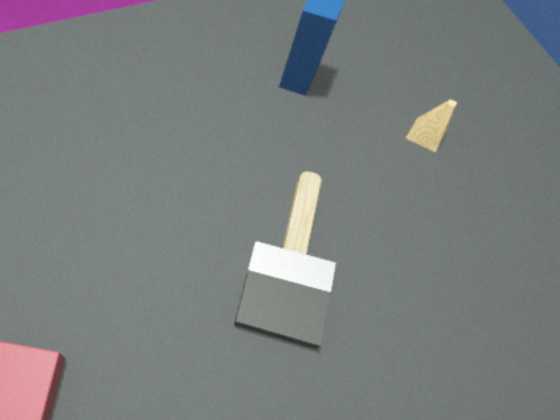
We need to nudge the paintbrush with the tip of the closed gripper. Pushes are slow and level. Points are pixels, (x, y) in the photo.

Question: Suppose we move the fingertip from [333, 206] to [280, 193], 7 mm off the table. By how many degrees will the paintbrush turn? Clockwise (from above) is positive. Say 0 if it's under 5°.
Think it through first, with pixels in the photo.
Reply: In the photo, it goes mostly left.
The center of mass is at [290, 268].
The push's line passes above the center of mass.
Pushing left, above the center of mass, turns it counterclockwise.
Answer: -23
